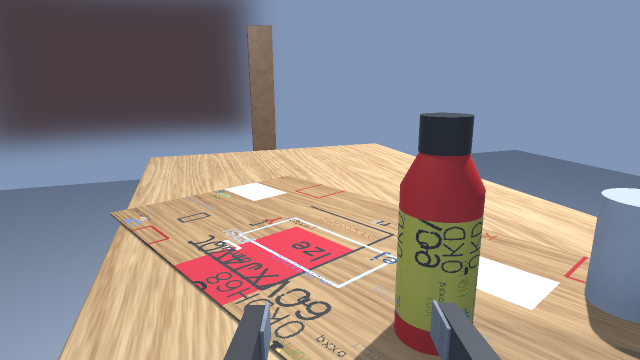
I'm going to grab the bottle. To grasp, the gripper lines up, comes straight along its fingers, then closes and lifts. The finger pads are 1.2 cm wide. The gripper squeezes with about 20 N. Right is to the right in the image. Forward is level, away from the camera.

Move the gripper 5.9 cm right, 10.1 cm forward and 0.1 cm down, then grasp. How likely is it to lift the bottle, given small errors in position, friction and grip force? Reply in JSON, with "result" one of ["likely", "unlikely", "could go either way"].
{"result": "likely"}

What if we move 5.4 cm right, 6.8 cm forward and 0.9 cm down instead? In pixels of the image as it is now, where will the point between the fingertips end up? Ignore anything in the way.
(452, 252)

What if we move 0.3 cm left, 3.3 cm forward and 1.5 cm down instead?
(337, 302)

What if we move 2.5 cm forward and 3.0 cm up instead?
(346, 201)

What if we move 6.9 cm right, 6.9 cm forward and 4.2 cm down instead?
(475, 311)

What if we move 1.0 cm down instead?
(350, 345)

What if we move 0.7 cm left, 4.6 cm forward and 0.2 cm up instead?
(327, 249)

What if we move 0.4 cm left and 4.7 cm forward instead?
(333, 254)

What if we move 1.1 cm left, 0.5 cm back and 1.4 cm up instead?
(314, 285)
